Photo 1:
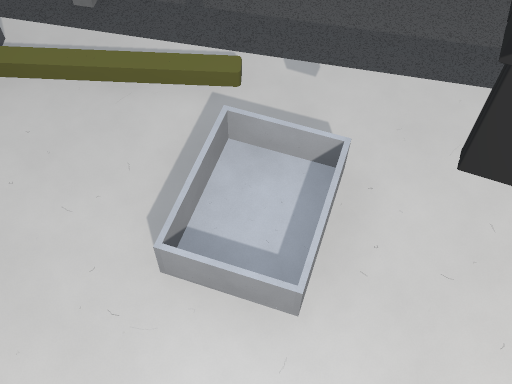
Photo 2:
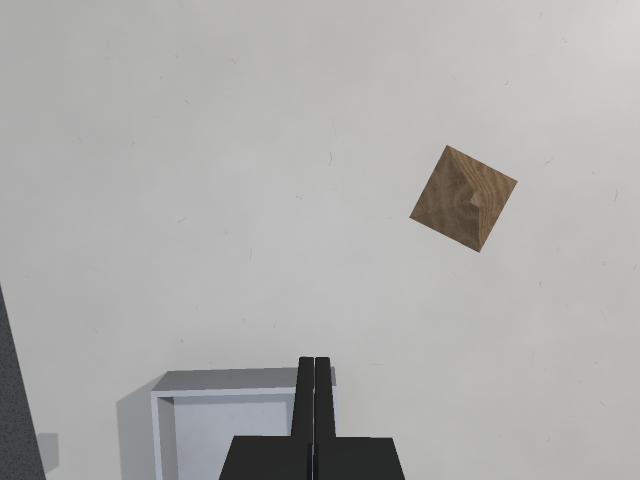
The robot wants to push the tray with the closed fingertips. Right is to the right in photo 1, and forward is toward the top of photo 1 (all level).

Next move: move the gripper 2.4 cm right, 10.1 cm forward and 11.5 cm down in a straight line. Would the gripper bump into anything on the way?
No.
